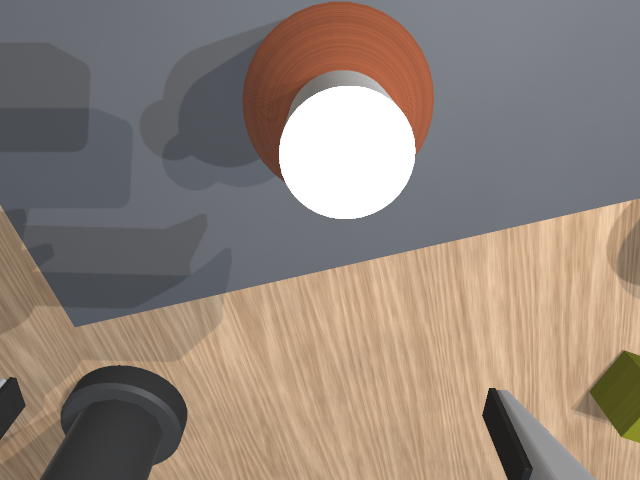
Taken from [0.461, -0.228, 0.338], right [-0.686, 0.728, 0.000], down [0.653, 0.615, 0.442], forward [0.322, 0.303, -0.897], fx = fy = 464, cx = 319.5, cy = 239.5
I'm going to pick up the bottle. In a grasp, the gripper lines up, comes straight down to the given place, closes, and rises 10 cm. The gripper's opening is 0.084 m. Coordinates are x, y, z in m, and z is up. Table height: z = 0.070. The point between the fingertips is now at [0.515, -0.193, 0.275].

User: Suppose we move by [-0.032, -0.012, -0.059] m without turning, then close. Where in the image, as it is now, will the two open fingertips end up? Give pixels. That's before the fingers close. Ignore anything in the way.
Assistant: [168, 136] and [484, 146]

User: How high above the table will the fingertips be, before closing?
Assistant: 0.146 m

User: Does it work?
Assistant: Yes
